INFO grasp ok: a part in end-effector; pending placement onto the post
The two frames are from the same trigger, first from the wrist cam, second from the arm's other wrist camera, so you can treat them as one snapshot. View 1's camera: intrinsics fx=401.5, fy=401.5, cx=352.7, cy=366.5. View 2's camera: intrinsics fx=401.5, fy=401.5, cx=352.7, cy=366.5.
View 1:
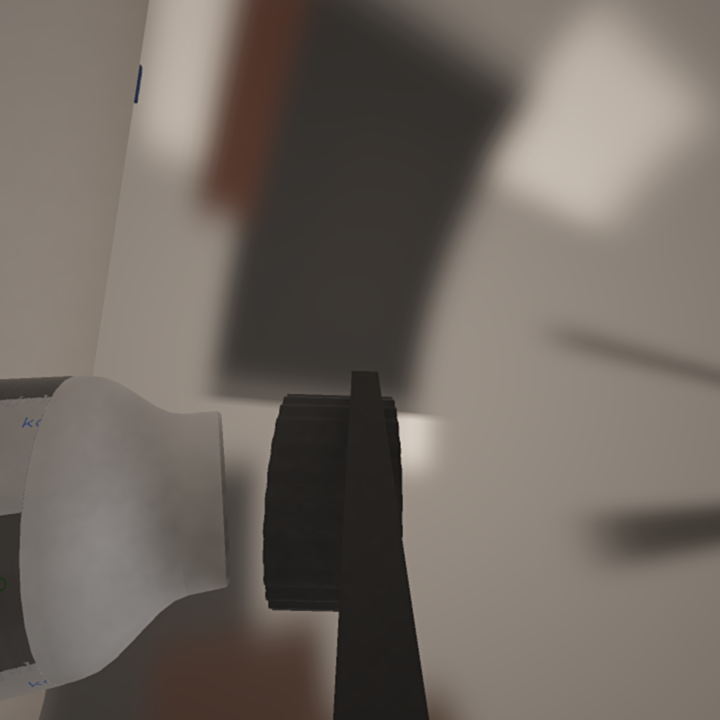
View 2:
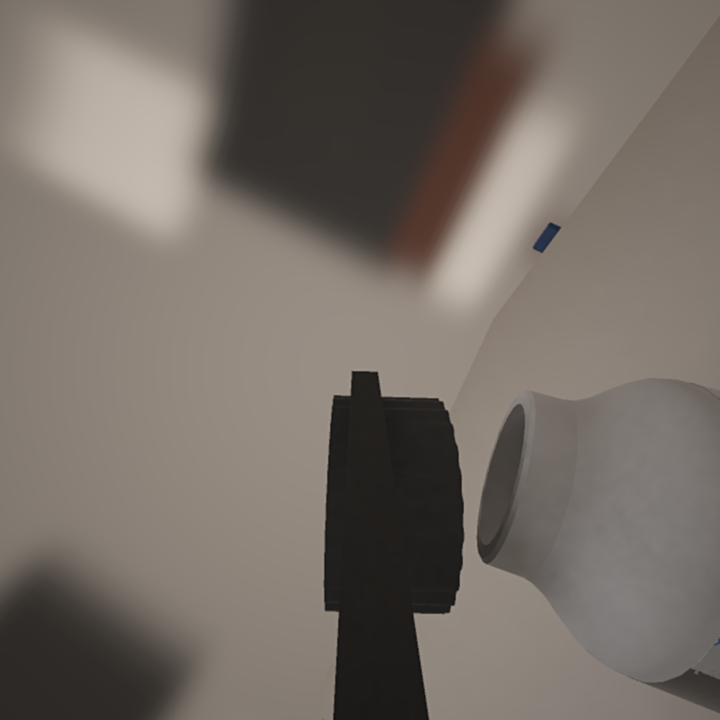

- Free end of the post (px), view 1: (225, 493)
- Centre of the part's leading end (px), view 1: (284, 493)
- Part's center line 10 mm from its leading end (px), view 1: (317, 494)
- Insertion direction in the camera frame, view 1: [-0.94, 0.05, -0.33]
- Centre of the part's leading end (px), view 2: (435, 497)
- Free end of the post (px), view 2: (500, 471)
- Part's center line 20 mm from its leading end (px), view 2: (369, 495)
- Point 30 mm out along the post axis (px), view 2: (405, 441)
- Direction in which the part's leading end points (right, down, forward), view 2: [1.00, 0.03, 0.01]
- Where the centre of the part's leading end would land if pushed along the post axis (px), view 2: (491, 516)
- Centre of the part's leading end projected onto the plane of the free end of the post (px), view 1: (226, 502)
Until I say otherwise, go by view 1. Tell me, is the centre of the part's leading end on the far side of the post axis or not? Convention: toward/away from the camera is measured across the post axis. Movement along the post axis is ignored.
No
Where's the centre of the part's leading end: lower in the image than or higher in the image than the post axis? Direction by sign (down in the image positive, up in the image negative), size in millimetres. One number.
3
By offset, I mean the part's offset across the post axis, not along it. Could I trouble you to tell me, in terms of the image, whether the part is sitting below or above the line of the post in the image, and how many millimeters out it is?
Below, 3 mm
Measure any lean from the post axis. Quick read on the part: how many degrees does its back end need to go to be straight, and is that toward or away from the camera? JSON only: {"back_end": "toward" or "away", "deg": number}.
{"back_end": "away", "deg": 17}
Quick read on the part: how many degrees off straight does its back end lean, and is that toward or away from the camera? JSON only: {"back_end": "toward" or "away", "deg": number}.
{"back_end": "toward", "deg": 17}
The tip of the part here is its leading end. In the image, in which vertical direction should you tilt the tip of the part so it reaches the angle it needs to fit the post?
Down
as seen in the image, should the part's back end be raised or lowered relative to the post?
it should be raised.
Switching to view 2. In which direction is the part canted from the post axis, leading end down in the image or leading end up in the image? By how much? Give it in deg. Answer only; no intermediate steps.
16° up
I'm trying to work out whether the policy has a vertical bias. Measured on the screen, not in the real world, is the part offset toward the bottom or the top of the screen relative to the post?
Bottom
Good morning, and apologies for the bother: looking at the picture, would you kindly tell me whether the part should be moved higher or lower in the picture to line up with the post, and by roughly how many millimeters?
Higher, by 13 mm
